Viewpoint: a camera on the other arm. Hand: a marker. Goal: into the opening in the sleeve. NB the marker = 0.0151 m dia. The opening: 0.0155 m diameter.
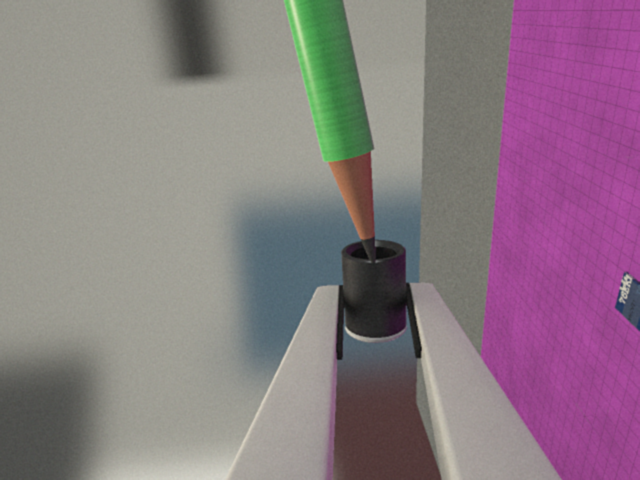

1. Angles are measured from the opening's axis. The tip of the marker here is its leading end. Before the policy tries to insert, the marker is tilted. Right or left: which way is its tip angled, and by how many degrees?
Right, 10 degrees
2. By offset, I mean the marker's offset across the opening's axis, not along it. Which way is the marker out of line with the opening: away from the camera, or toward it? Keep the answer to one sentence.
It is out of line toward the camera.
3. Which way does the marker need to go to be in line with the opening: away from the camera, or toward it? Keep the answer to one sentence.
It needs to go away from the camera.
